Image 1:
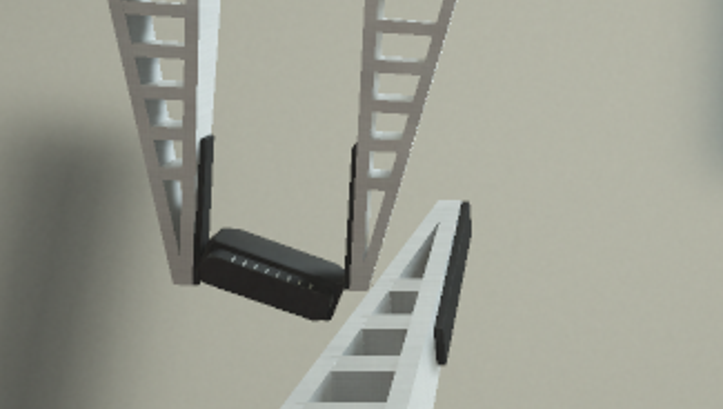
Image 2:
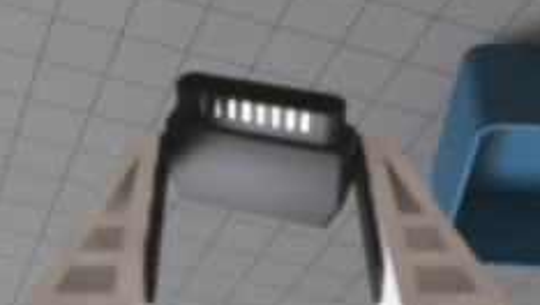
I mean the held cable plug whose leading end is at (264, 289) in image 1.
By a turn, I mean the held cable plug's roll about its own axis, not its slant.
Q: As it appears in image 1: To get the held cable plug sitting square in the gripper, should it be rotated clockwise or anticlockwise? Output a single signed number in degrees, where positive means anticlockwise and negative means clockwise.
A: +18
